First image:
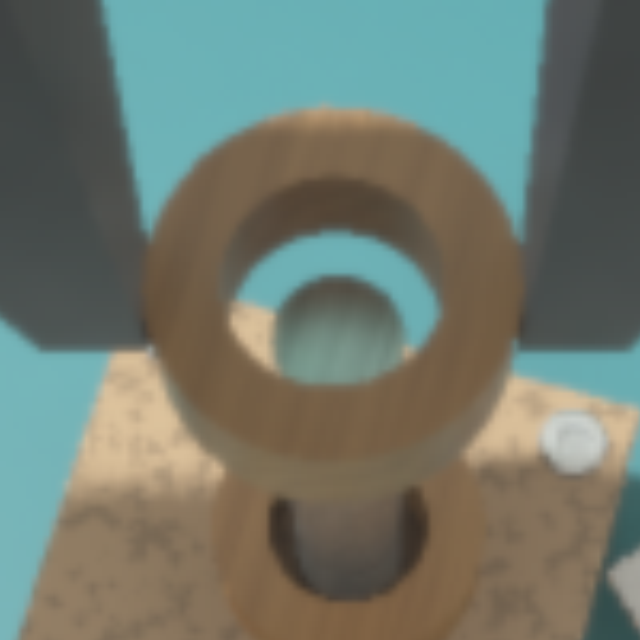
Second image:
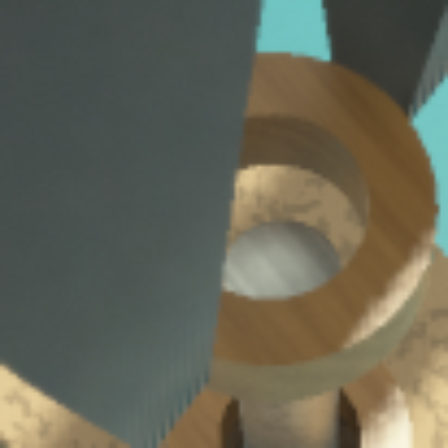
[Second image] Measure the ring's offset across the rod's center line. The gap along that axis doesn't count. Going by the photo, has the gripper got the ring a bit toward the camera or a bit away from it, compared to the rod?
A bit away from the camera, 1 mm.

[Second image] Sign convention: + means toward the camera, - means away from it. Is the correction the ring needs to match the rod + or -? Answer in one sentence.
The correction is +.

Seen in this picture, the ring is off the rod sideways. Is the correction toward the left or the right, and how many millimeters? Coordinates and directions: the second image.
Toward the right, 1 mm

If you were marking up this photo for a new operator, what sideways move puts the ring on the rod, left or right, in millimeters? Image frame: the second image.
Right, 1 mm
